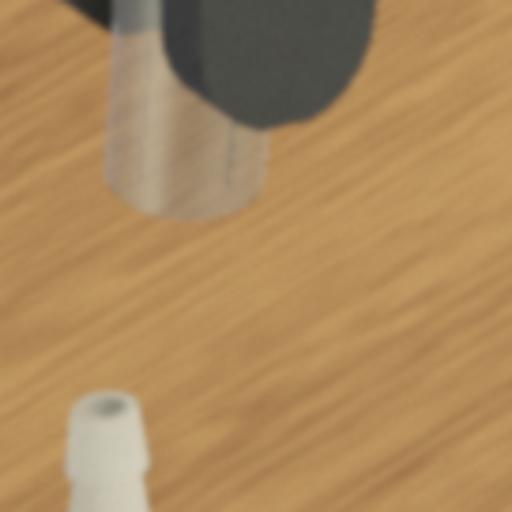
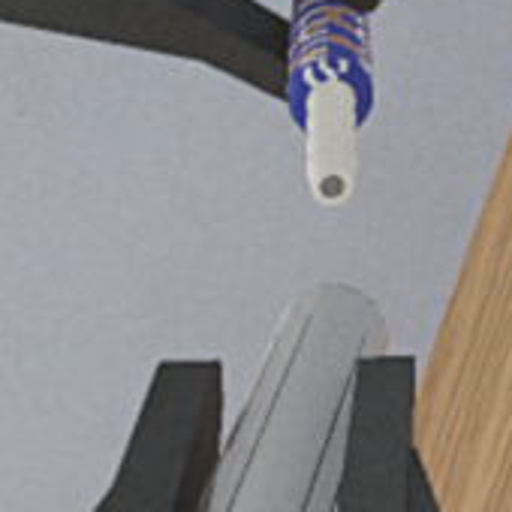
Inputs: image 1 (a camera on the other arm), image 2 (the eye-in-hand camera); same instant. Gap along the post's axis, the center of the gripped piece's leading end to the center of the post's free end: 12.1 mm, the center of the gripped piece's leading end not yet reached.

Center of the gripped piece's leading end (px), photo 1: [184, 177]
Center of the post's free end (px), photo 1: [104, 407]
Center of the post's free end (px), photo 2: [332, 186]
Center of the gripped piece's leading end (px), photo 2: [335, 331]
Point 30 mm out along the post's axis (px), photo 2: [336, 433]
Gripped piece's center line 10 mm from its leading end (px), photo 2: [302, 416]
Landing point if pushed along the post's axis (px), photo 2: [333, 242]
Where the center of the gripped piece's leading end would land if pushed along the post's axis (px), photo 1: [189, 379]
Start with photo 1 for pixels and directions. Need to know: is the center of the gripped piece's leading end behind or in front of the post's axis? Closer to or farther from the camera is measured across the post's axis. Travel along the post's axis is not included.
Behind
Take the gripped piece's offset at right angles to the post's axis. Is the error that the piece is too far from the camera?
Yes
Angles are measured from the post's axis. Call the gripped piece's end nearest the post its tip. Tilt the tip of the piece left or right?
Right
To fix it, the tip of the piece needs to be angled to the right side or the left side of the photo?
It needs to be angled to the right side.
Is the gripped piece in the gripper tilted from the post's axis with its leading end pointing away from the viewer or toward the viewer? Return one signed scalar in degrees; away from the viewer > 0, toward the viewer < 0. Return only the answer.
14
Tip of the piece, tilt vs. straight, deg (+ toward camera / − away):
-14°
